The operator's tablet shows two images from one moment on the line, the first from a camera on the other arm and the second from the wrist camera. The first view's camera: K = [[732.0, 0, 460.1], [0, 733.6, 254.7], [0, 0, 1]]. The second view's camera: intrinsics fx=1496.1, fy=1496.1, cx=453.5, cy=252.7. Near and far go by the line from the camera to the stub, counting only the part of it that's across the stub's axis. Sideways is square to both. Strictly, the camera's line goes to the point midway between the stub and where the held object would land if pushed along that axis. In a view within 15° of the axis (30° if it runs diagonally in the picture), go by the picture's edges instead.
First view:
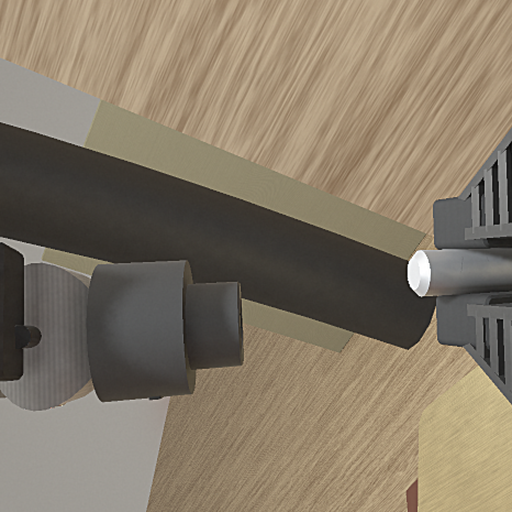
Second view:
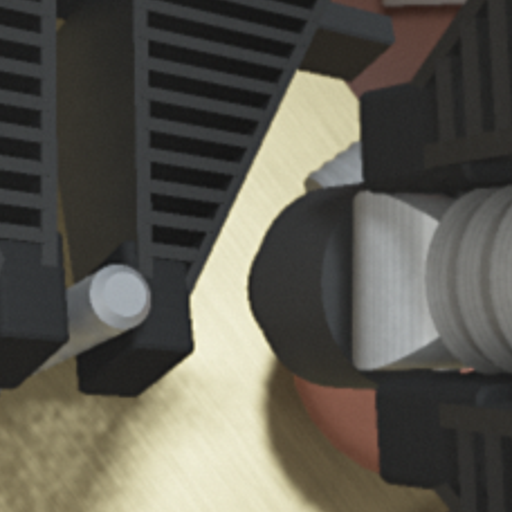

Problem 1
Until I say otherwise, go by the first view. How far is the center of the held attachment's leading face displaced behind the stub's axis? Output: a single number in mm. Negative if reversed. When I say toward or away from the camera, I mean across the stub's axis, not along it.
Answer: +6.0
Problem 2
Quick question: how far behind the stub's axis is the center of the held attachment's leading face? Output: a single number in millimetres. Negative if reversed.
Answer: +6.0
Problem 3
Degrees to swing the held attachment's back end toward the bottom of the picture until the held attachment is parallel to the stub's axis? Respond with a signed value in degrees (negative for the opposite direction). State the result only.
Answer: 0
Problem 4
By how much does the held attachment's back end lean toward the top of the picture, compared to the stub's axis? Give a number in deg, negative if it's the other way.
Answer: 0
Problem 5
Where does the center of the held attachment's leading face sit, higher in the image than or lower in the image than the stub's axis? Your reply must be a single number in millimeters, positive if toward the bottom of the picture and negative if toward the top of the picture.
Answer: +7.0
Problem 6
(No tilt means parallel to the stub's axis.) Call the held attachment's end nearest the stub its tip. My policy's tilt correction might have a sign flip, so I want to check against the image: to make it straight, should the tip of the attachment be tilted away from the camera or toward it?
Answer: The tip should be tilted away from the camera.
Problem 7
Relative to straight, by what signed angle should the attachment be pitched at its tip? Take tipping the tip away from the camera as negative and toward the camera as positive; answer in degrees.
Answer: -12°
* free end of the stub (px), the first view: (413, 273)
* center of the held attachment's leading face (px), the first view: (241, 323)
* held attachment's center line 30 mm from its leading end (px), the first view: (43, 336)
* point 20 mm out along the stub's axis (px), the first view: (304, 278)
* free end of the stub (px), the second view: (125, 294)
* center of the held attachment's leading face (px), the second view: (299, 288)
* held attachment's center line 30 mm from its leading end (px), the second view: (464, 282)
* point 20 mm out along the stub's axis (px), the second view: (201, 254)
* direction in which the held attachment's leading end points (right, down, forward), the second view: [-0.62, 0.04, 0.78]
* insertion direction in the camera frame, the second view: [-0.61, 0.25, 0.75]
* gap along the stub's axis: 29.4 mm
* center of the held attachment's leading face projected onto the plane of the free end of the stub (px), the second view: (177, 342)
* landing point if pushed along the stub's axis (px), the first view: (403, 312)
